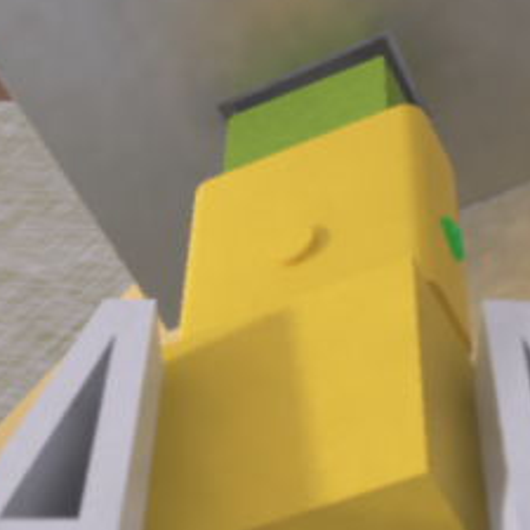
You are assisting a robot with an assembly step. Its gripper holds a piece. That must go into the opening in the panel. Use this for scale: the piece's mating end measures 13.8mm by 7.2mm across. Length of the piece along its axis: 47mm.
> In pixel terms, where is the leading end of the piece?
(324, 118)
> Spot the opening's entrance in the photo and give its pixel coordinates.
(325, 113)
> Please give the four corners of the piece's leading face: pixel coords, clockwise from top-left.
(233, 115), (380, 56), (414, 121), (272, 177)
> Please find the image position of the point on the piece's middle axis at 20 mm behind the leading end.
(323, 275)
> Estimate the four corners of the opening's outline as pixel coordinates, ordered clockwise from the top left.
(227, 108), (385, 39), (423, 117), (269, 182)
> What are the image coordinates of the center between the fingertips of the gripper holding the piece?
(320, 382)
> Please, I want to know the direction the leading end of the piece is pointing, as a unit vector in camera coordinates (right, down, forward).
[-0.04, -0.67, 0.75]
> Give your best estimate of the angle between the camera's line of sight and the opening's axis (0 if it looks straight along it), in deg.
25
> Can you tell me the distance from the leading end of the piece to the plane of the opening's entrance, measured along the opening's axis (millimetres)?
0.9
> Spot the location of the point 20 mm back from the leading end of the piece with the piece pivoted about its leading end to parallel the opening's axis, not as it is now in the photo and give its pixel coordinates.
(324, 242)
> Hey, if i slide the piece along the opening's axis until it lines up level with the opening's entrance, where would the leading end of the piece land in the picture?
(324, 113)
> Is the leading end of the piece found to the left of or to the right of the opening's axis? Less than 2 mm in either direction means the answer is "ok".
ok
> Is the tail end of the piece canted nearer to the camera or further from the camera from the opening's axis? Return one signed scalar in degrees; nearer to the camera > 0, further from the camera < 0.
-8
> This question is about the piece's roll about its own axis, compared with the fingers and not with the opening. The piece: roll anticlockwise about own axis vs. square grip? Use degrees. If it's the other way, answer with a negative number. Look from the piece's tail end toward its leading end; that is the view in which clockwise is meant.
26
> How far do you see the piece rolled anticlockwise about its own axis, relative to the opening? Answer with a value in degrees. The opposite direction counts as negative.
0
